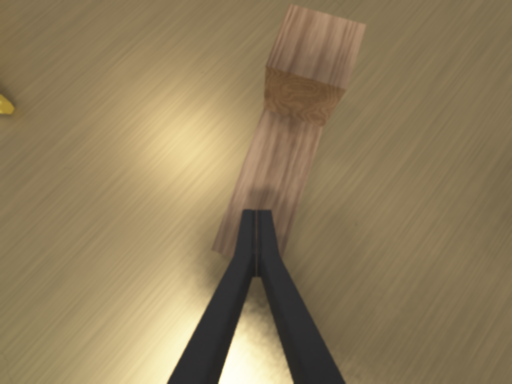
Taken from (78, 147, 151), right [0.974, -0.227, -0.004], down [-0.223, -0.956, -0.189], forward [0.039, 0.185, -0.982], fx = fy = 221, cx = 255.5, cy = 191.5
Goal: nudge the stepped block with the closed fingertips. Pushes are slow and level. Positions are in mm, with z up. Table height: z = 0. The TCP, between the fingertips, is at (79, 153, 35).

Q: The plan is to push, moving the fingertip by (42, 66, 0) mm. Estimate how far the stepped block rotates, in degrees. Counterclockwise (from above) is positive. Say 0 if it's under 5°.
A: 0

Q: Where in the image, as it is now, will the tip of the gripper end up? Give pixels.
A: (300, 93)

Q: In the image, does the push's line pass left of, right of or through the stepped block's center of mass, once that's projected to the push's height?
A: Through it

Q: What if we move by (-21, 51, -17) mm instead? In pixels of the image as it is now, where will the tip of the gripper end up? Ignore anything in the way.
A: (205, 151)

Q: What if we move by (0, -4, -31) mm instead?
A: (258, 231)
